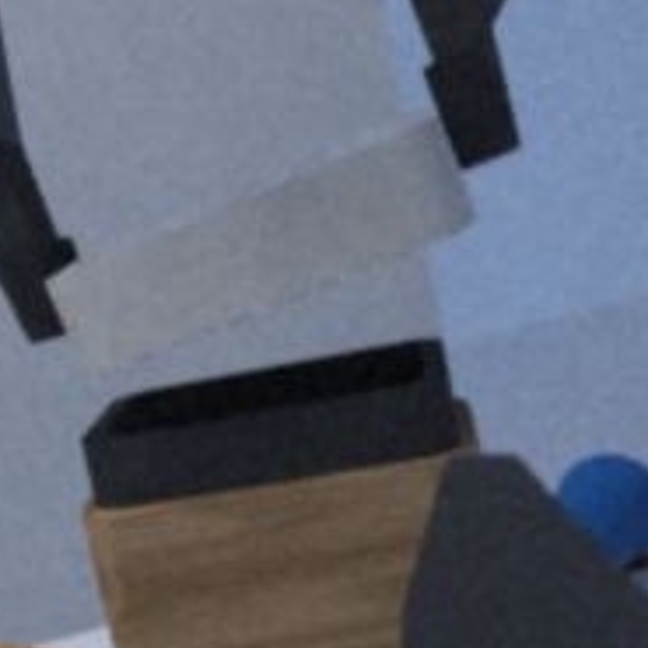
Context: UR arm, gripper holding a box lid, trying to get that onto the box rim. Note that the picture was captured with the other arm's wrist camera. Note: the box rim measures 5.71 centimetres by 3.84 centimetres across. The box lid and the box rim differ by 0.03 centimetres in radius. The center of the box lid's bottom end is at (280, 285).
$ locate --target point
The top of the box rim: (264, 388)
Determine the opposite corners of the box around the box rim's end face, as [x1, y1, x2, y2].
[73, 333, 451, 447]
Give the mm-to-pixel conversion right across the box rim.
6.2
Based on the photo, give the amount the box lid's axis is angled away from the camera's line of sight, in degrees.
83 deg
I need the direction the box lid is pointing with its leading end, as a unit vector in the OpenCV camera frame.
[0.41, 0.90, 0.16]
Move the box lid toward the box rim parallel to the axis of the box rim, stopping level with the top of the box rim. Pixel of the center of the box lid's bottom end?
(302, 393)
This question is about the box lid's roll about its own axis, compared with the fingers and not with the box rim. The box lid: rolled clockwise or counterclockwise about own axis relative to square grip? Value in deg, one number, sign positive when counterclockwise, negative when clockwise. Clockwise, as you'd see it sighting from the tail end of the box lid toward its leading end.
1
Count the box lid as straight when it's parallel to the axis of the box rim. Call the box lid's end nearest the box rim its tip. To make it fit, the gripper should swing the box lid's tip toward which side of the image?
Left
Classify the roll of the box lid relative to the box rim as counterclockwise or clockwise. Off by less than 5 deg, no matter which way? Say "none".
none
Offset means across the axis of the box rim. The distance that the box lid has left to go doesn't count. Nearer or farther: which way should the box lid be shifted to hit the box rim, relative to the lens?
Farther
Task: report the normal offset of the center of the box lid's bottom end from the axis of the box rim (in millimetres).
11.5 mm
